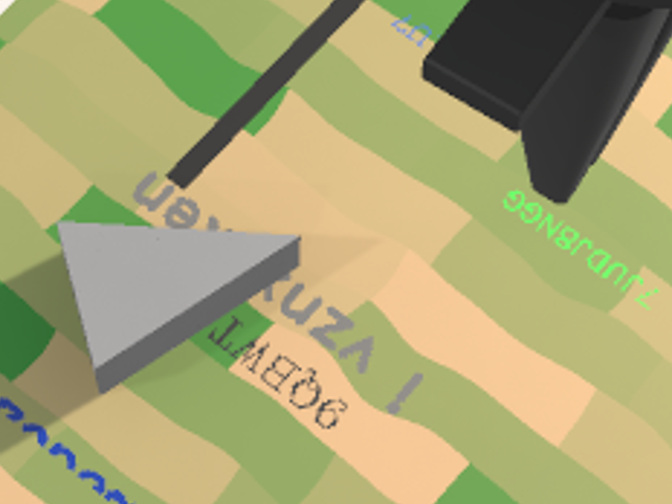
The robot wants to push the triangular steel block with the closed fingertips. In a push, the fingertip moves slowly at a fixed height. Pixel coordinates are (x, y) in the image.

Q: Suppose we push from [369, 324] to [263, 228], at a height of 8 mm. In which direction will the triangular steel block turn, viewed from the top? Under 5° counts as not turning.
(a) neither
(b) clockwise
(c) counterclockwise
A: c
